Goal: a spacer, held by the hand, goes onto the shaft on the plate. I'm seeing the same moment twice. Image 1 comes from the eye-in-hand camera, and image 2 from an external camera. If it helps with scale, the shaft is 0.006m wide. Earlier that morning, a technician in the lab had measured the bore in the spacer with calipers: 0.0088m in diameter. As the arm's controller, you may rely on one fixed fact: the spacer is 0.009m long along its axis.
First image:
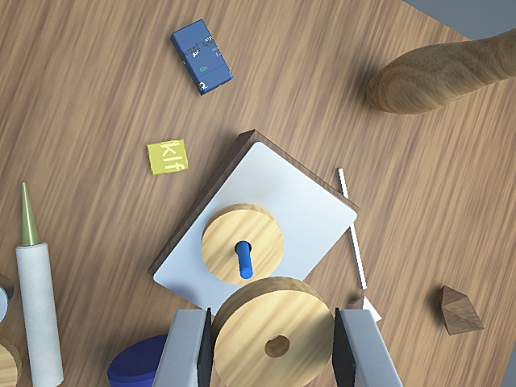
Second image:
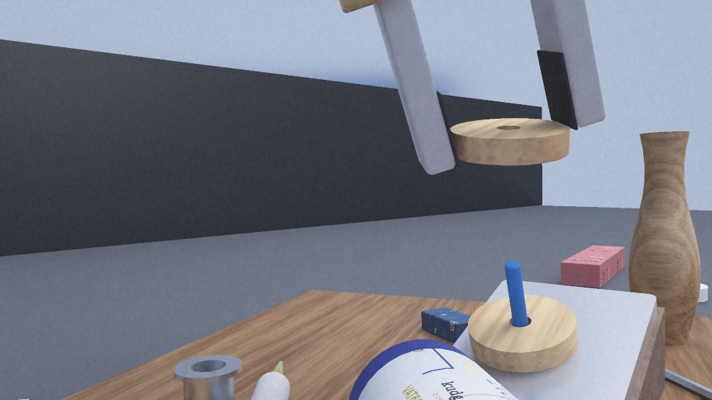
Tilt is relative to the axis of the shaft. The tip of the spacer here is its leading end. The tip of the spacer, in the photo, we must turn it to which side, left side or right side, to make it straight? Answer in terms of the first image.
right
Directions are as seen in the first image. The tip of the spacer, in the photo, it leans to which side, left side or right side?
left
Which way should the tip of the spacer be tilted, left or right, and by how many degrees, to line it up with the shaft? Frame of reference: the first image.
Right, 9 degrees
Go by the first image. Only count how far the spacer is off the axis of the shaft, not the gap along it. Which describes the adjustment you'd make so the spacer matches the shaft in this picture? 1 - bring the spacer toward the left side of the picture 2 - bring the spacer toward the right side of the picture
1
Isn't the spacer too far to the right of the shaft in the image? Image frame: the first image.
Yes
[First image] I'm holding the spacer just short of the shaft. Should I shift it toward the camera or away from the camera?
I should shift it away from the camera.
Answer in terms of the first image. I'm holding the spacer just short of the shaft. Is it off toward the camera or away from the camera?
It's off toward the camera.
